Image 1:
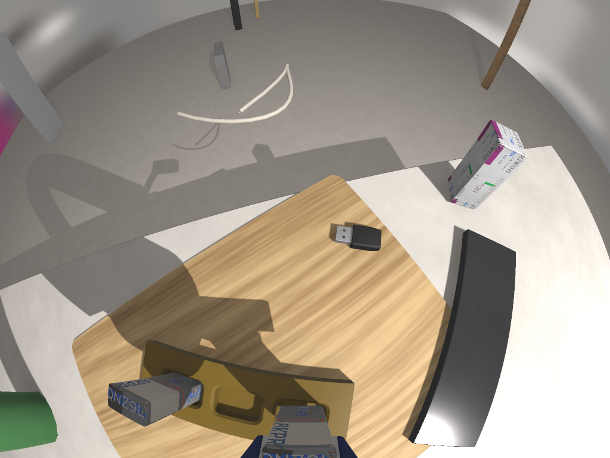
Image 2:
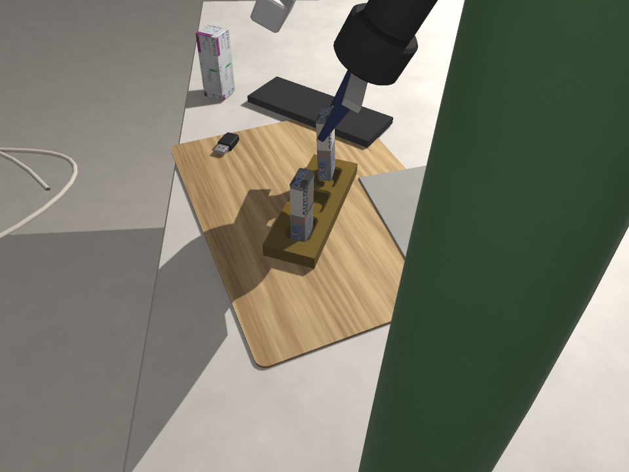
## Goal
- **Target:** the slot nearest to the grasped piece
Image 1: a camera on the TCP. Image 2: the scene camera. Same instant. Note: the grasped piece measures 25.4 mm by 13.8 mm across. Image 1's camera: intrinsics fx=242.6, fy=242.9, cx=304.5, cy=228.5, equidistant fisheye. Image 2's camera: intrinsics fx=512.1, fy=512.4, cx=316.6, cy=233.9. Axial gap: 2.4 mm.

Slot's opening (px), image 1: [300, 416]
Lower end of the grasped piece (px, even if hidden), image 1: [301, 415]
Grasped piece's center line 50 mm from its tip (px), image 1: [300, 445]
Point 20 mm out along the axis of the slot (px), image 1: [299, 428]
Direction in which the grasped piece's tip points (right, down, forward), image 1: [0.00, 0.47, 0.88]
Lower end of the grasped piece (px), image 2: [326, 173]
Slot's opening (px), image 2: [328, 175]
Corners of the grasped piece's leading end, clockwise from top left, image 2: [322, 165], [334, 166], [330, 181], [318, 180]
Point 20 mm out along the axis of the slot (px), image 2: [328, 159]
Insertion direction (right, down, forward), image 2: [-0.02, 0.71, 0.70]
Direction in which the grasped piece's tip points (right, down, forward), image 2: [0.03, 0.72, 0.70]
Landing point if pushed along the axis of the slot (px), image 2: [326, 175]
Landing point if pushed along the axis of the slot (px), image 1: [301, 414]
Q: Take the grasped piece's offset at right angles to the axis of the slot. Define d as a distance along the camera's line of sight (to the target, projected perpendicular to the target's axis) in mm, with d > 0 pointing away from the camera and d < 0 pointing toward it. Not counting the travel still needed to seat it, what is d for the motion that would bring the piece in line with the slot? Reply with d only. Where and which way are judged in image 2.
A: -1.0
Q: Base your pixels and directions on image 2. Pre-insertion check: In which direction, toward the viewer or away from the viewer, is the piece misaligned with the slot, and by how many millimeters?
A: Away from the viewer, 1.0 mm
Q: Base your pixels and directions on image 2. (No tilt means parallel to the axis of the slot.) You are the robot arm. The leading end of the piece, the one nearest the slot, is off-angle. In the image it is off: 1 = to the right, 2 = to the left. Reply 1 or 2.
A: 1
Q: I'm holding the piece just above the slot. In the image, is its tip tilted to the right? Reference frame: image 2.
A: Yes
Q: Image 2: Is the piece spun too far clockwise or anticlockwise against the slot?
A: anticlockwise
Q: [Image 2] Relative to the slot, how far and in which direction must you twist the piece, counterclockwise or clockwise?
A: Twist it 7° clockwise.
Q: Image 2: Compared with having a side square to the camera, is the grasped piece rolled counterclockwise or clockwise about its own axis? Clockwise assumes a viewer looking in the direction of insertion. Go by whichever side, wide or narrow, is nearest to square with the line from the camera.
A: Clockwise
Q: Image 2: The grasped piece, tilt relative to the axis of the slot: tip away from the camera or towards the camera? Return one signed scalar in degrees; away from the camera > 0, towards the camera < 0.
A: -1
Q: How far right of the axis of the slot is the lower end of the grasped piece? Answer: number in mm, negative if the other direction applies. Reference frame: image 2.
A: -1.6
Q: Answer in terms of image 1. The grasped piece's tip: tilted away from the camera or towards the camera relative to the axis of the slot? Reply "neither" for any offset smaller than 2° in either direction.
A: Away
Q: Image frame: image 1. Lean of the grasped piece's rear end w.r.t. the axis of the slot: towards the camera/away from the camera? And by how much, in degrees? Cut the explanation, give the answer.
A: Towards, 3°
